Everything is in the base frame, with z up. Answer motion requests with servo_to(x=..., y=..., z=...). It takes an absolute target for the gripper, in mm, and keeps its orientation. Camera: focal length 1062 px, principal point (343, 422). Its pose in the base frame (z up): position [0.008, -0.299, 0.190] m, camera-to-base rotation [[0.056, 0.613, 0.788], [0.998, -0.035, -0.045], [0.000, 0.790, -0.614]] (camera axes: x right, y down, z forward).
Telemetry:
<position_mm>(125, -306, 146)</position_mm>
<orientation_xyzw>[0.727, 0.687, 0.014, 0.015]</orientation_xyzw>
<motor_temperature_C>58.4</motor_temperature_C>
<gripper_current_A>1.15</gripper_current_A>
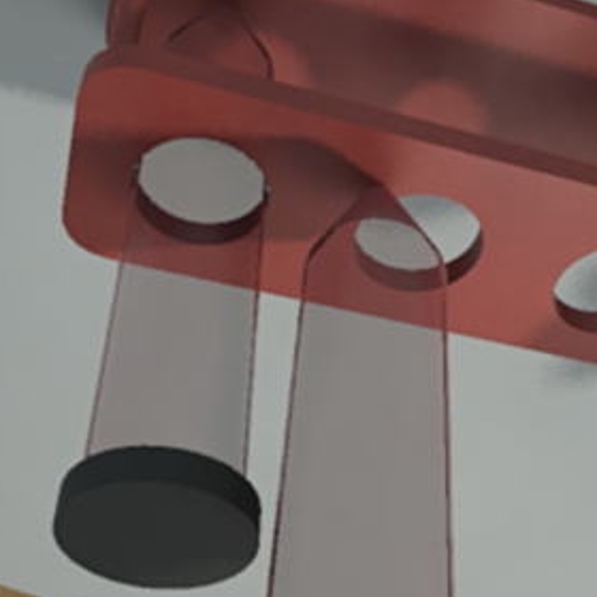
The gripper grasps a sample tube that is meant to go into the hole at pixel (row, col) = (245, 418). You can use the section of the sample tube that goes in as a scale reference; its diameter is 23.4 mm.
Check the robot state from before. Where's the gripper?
(125, -306, 146)
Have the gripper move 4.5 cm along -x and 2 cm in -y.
servo_to(x=80, y=-326, z=146)
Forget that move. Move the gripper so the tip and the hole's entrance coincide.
servo_to(x=138, y=-299, z=144)
